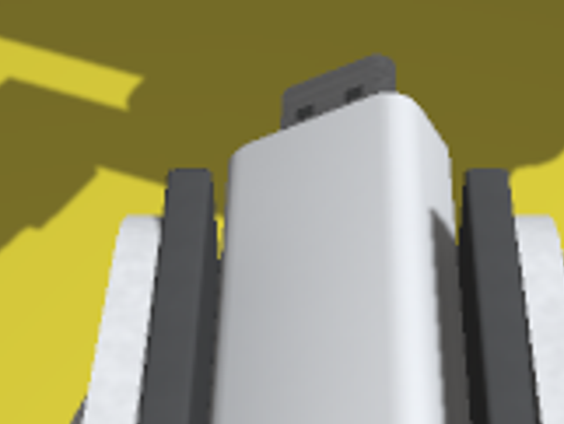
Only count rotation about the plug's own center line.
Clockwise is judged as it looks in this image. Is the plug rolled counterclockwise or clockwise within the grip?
Counterclockwise
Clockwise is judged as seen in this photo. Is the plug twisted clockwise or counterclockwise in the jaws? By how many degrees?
28 degrees counterclockwise
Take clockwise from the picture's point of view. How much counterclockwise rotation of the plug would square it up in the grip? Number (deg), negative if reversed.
-28
